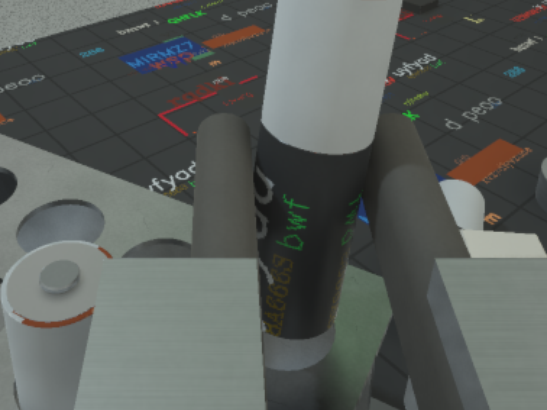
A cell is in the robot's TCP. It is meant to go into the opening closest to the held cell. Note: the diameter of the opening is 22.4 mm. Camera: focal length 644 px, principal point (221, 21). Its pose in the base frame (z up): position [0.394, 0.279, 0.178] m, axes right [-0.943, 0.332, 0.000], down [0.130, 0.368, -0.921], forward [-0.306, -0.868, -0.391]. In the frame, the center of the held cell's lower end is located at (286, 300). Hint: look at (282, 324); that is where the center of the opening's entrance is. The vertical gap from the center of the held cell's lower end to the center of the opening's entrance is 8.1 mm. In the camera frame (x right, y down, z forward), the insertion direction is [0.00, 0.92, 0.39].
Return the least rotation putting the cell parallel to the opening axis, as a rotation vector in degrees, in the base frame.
[-1, 7, 0]

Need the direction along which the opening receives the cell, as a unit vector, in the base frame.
[0.00, 0.00, -1.00]

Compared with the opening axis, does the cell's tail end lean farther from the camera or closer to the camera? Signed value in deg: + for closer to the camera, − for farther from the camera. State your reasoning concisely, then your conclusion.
If it were straight, the cell would be seen about 44° from end-on
It's seen about 48° from end-on
Its tail end leans 48 - 44 = 4° farther from the camera, so its leading end points closer to the camera
Final answer: -4

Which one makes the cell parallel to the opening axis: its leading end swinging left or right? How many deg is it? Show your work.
Leading end at (286, 300)
50 mm back along its center line: (324, 83)
If it were straight, that would be at (297, 89)
The difference has a component of 27.0 px right
At about 5.61 px/mm, that's 27.0 / 5.61 = 4.8 mm
Its tail end leans asin(4.8 / 50) = 6° that way, so its leading end points left
Final answer: 6° right

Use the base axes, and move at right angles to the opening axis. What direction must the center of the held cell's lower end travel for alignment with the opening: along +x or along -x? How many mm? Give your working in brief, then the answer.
Move right ≈ -0.5 mm, along [-0.89, 0.45, 0.00]
Move farther from the camera ≈ 1.2 mm, along [-0.45, -0.89, 0.00]
x: -0.5 × -0.89 + 1.2 × -0.45 = -0.1 mm
Final answer: 0.1 mm -x

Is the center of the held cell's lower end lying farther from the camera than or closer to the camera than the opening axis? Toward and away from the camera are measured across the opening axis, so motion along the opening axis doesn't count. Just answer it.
closer

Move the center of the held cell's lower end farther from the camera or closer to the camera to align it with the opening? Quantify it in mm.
1.2 mm farther

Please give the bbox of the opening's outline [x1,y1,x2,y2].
[231, 284, 335, 370]

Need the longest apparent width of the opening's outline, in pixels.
105

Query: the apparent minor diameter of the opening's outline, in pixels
84

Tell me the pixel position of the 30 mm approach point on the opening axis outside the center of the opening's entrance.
(288, 211)

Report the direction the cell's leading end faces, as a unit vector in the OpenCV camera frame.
[-0.11, 0.94, 0.33]

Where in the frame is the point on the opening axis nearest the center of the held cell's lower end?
(284, 296)
